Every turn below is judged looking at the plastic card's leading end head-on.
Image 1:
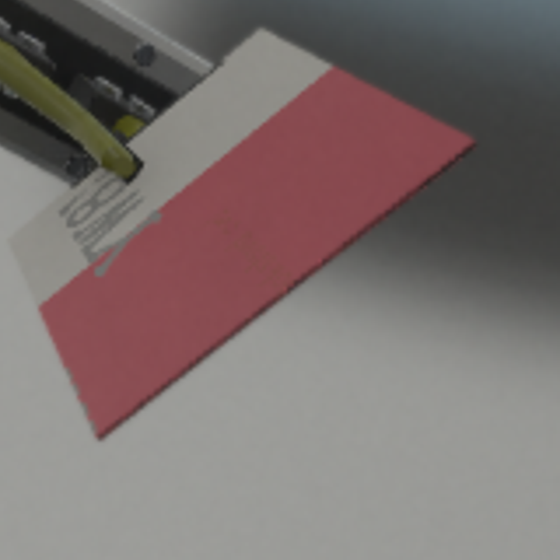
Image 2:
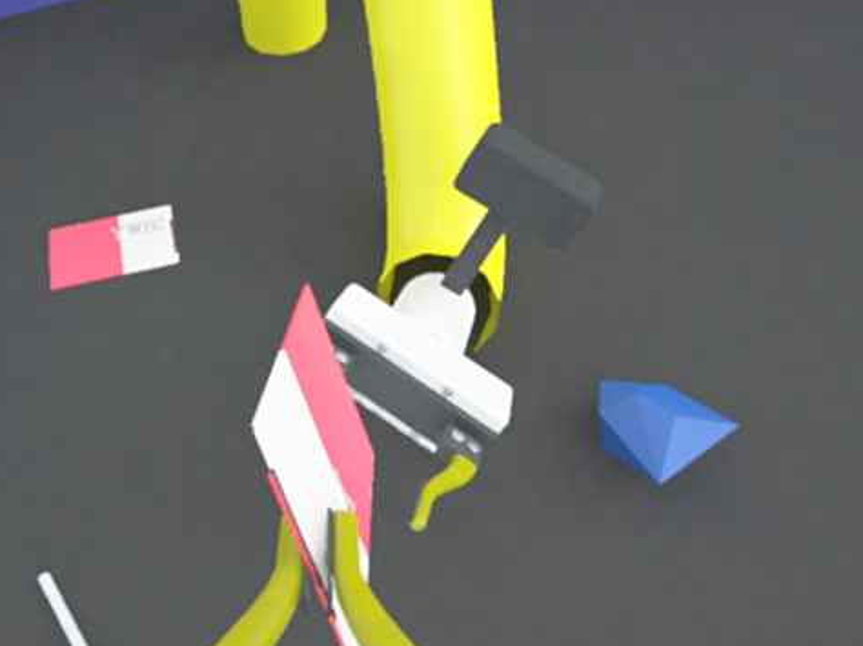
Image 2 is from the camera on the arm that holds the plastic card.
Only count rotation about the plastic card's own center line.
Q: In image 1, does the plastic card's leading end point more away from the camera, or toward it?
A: toward
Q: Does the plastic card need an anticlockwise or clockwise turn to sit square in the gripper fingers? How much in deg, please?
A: anticlockwise, 20 deg
